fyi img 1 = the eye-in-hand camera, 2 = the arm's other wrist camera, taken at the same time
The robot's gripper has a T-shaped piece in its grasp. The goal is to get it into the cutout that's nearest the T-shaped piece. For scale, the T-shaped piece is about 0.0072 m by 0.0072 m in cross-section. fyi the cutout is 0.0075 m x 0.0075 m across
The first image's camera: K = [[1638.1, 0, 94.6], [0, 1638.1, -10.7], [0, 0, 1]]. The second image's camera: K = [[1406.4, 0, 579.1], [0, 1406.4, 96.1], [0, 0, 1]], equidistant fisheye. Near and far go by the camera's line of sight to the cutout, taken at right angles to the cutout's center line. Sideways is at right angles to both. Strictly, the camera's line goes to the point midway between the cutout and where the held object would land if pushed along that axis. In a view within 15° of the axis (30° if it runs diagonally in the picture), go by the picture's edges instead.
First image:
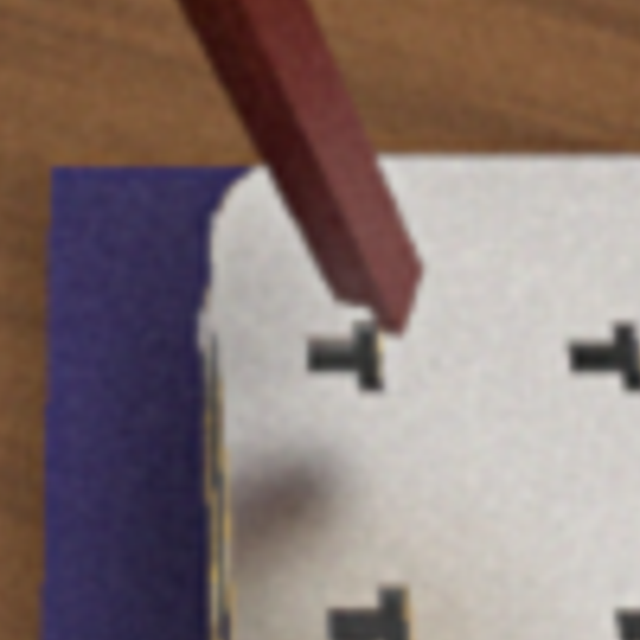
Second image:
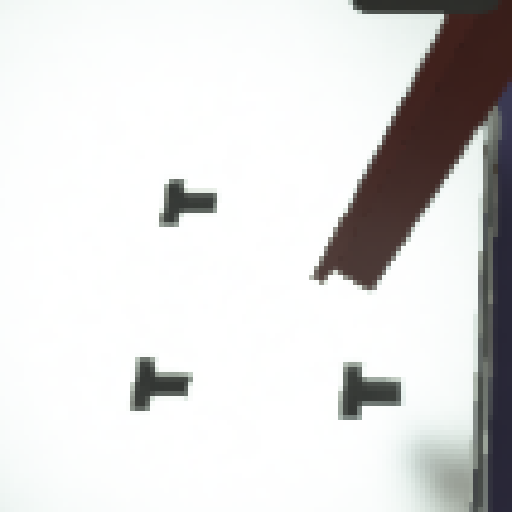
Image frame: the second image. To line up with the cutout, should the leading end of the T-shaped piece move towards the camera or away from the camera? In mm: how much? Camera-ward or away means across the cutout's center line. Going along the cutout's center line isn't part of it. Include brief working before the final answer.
The second image: lower end at (350, 269), cutout at (371, 390)
The first image: lower end at (376, 295), cutout at (344, 355)
Let g be the gap along the axis, d the offset away from the second image's camera, and s the offset to the right in the second image
s ≈ 2.0 mm
In the second image it looks 13.8 mm out along the axis: 0.42 g + 0.91 d - 0.01 s = 13.8
In the first image it looks 6.1 mm out along the axis: 0.42 g - 0.69 d - 0.59 s = 6.1
Solving: g = 24.0 mm, d = 4.1 mm
Final answer: 4.1 mm towards
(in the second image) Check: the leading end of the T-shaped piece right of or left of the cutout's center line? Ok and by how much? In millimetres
2.0 mm right
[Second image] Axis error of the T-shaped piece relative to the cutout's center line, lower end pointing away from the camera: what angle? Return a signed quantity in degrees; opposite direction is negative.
12
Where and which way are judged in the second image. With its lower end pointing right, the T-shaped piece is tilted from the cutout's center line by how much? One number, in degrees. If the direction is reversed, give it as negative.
-18
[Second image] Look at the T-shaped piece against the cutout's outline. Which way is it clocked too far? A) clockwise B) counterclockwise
A
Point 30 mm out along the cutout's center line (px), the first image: (385, 222)
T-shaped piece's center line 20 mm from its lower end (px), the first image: (321, 181)
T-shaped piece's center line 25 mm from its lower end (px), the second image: (404, 175)
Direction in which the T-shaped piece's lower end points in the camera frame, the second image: [-0.35, 0.47, 0.81]
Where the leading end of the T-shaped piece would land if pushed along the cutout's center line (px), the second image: (377, 358)
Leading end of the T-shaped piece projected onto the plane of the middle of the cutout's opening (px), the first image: (344, 396)
